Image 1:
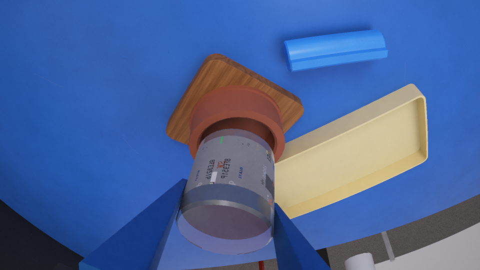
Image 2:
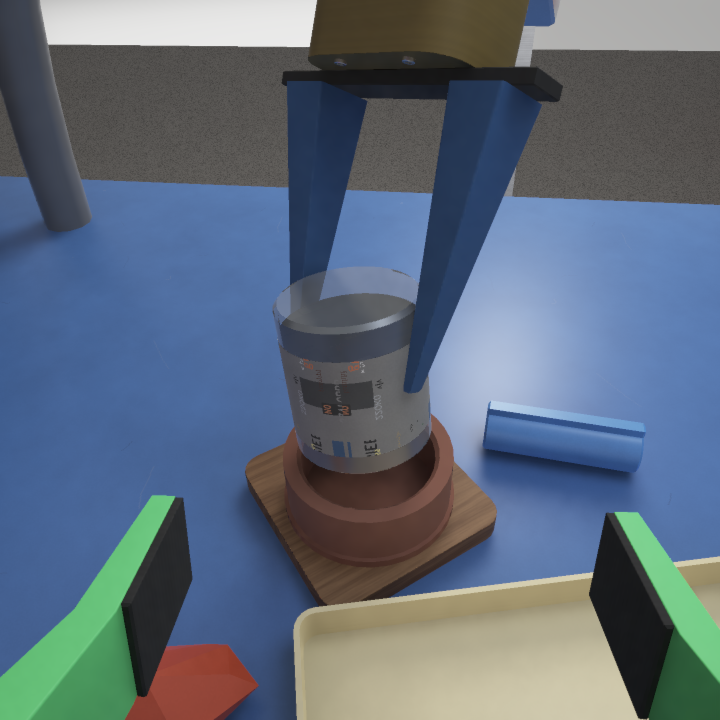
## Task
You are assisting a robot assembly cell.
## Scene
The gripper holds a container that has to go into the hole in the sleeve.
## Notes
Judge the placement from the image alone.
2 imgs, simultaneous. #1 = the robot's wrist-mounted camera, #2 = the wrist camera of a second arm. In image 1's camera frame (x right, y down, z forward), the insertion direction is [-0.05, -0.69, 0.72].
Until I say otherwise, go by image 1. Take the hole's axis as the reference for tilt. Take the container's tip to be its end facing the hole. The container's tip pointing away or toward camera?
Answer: away

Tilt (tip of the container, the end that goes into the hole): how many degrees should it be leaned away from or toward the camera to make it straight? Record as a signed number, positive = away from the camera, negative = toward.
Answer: -7°

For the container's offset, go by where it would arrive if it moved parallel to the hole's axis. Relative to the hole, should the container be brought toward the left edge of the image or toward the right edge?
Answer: It should be brought toward the right edge.

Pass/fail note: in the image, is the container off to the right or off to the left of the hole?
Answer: Off to the left
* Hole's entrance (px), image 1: (237, 148)
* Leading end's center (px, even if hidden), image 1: (235, 158)
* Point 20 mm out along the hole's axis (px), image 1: (238, 166)
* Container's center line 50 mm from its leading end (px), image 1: (227, 206)
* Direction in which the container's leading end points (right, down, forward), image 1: [0.10, -0.60, 0.80]
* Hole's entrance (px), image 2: (367, 451)
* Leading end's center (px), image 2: (364, 432)
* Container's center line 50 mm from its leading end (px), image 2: (352, 340)
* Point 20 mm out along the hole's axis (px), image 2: (367, 422)
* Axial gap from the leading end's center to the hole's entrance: 1.22 cm
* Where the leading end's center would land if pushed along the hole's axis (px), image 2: (364, 449)
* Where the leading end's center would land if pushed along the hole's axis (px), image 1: (235, 147)

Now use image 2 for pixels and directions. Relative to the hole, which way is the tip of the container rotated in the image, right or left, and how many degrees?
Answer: Right, 4 degrees

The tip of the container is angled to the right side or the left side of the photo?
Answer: It is angled to the right side.

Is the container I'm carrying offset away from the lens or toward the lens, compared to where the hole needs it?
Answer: It's offset away from the lens.

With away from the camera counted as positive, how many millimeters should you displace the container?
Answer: -1.1 mm
